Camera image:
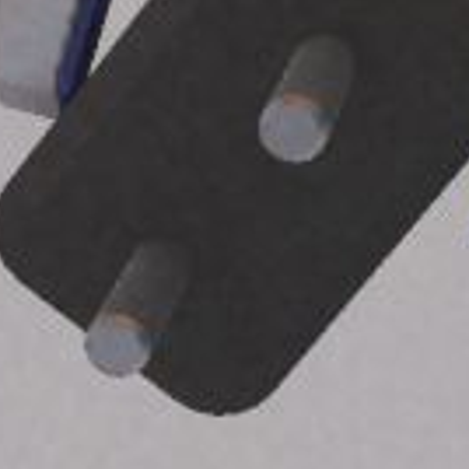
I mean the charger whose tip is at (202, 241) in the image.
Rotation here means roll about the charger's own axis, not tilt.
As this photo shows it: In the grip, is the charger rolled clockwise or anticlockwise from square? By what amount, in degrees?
Clockwise, 25°

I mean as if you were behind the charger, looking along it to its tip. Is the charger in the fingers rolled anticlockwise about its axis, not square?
Yes

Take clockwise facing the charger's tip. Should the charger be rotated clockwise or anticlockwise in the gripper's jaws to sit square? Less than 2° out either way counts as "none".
Anticlockwise

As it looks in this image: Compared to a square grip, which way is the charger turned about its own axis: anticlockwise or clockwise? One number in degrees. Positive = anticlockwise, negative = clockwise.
-25
